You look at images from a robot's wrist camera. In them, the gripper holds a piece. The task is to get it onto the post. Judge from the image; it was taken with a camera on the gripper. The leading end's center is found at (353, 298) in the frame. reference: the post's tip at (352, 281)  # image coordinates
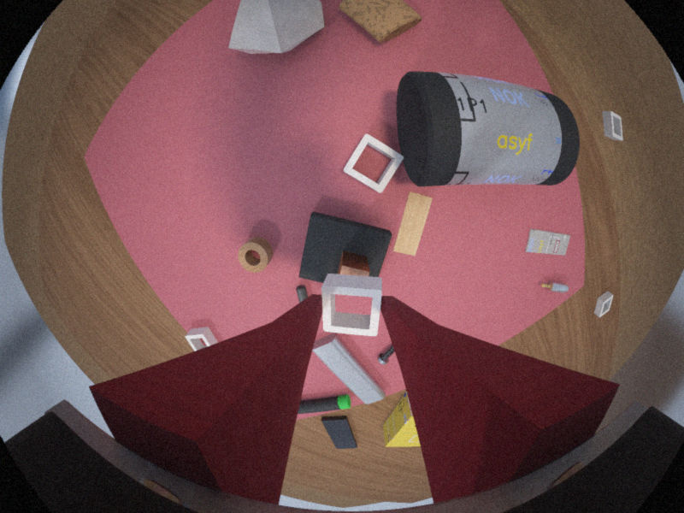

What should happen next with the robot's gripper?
Swing the piece's back end 7 degrees right, pivoting on its leading end. Turn it 13 degrees clockwise, as seen from its back end. Then push it straight on.

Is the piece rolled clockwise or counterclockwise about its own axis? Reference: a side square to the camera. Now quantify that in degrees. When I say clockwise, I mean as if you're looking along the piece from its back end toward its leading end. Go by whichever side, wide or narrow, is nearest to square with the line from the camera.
Counterclockwise, 8 degrees

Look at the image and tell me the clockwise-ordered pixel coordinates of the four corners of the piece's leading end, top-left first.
(327, 273), (382, 277), (377, 321), (328, 316)

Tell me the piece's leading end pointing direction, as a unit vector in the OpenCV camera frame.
[0.15, -0.41, 0.90]

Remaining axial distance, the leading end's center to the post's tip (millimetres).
19.3 mm

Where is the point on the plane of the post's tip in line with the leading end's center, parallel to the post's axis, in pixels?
(353, 281)

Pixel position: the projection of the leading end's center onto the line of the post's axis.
(352, 297)
